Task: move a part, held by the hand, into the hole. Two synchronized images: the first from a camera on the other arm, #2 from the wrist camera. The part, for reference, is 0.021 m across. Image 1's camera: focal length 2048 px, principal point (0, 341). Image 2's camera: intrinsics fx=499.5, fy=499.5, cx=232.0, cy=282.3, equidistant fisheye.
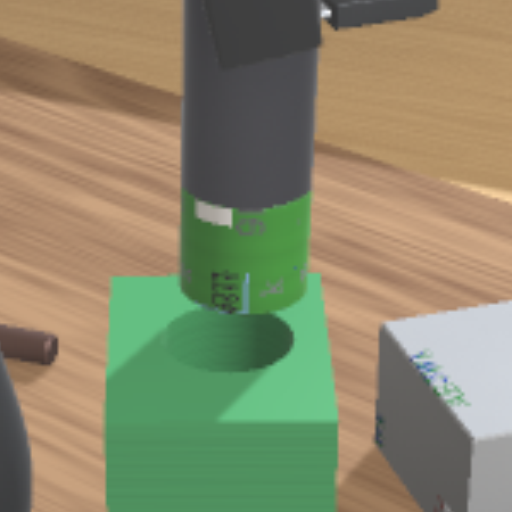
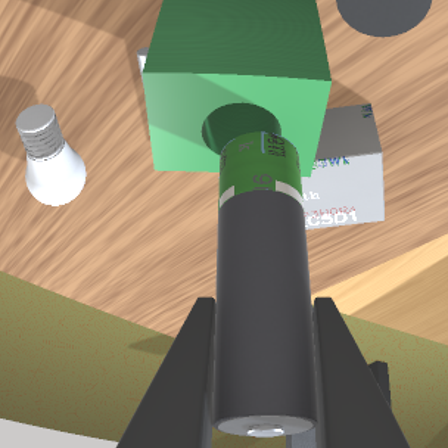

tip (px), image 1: (243, 285)
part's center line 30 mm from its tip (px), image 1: (248, 118)
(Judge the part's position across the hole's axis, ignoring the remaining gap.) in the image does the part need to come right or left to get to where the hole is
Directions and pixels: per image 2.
left
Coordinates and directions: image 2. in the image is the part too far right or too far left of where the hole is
too far right
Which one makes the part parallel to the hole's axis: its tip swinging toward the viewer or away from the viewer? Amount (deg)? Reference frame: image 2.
away, 1 degree
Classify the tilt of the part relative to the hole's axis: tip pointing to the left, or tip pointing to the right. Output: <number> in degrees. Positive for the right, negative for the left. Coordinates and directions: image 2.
-1
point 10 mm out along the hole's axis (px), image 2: (240, 159)
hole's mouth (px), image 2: (241, 133)
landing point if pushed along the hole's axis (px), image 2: (259, 140)
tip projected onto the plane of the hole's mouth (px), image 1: (242, 322)
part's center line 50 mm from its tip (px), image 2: (264, 335)
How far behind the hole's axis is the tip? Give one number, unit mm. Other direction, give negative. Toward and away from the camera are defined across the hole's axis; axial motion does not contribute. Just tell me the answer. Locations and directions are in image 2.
2.8
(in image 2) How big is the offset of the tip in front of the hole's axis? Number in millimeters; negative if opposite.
-2.8
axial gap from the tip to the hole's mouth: 7.0 mm
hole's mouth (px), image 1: (228, 338)
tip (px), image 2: (259, 159)
